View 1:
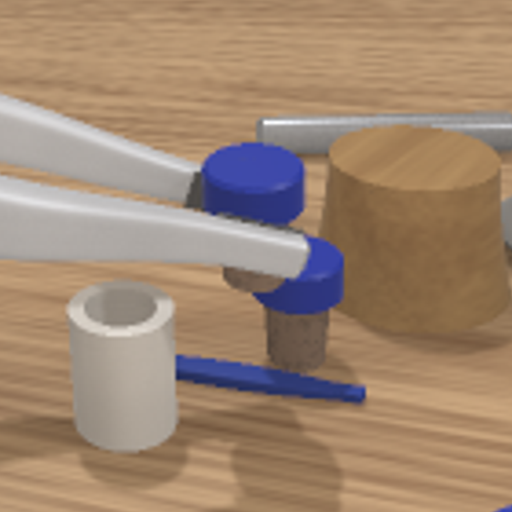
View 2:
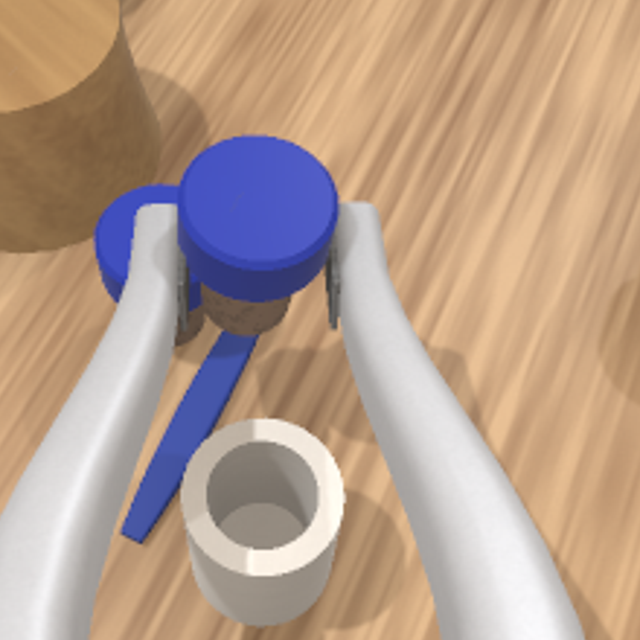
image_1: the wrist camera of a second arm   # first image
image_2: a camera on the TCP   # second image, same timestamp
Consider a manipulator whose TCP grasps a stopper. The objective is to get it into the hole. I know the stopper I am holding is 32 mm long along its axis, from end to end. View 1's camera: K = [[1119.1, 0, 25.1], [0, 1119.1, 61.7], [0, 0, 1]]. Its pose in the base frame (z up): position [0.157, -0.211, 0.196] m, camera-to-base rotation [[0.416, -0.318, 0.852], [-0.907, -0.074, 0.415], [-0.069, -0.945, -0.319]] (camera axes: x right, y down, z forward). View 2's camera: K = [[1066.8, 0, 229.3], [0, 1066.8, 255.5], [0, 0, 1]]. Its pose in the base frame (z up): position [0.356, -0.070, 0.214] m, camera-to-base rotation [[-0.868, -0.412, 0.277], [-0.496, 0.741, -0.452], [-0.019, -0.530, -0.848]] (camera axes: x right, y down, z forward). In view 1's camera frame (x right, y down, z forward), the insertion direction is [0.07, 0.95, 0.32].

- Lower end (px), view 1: (254, 275)
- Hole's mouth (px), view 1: (120, 307)
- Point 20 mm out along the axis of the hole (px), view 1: (116, 234)
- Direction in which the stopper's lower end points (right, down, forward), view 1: [0.09, 0.92, 0.39]
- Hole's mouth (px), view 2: (262, 493)
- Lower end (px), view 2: (245, 296)
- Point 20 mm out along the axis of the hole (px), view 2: (263, 446)
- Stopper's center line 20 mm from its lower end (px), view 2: (253, 236)
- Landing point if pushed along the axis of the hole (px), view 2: (245, 306)
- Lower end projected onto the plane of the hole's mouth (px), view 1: (254, 287)
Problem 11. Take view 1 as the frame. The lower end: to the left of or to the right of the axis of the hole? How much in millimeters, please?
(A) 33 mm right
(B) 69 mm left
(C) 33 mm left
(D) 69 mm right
A
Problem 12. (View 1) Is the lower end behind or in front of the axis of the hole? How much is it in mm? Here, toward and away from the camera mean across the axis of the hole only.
10 mm behind
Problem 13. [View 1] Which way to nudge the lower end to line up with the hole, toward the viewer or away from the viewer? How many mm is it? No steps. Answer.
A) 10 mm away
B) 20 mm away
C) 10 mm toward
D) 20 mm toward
C
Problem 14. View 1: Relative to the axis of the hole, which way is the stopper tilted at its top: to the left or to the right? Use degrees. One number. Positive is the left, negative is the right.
1
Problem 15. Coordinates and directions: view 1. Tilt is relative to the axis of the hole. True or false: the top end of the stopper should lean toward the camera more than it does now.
False
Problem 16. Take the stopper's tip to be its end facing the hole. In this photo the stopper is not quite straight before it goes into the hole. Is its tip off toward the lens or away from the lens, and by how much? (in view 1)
Away from the lens, 4°
